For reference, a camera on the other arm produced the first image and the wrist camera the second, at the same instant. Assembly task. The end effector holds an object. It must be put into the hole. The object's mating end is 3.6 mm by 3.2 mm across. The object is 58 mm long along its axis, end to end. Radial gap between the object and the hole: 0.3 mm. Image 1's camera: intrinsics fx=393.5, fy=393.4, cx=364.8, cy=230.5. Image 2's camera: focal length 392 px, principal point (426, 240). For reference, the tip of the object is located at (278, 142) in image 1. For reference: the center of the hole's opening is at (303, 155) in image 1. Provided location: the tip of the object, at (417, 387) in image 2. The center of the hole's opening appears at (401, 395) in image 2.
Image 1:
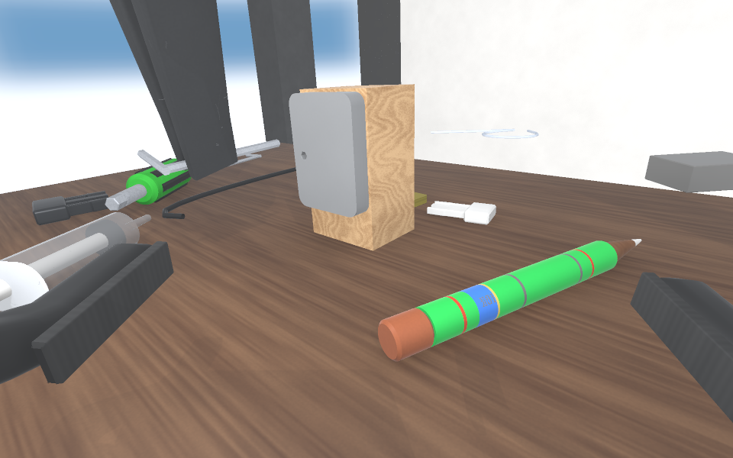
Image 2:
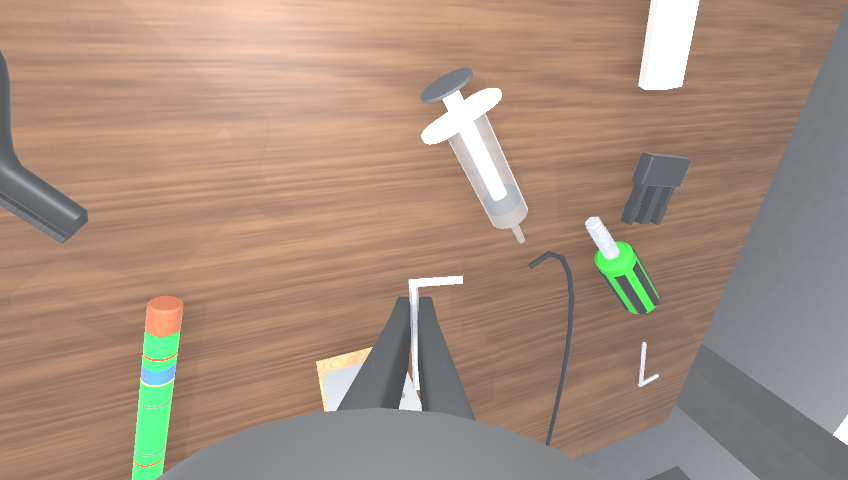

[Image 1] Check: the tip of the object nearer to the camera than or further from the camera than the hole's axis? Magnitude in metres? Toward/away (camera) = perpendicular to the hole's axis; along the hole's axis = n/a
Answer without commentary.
0.0040 m further

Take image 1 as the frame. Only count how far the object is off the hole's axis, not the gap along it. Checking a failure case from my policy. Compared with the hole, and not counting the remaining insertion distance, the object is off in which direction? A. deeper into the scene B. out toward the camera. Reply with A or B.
A

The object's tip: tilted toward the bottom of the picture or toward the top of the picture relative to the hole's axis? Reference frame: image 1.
up

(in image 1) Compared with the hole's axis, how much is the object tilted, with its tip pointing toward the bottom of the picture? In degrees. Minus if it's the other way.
-2

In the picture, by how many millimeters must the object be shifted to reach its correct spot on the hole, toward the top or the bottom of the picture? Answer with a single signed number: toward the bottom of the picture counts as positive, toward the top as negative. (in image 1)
+8.7 mm

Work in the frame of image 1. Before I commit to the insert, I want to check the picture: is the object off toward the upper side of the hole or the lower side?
It's off toward the upper side in the picture.

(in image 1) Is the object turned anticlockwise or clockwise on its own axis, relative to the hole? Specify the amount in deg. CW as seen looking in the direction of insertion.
Hard to tell from this view: somewhere between 36 deg clockwise and 3 deg clockwise. I'd look again from closer, or from another side.
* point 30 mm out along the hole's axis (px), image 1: (254, 166)
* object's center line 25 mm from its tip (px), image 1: (233, 153)
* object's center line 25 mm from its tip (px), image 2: (415, 345)
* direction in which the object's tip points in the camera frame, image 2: [0.02, 0.90, 0.43]
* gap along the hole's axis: 0.0107 m
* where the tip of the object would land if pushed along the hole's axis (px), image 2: (417, 403)
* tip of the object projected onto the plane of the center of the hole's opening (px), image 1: (295, 139)
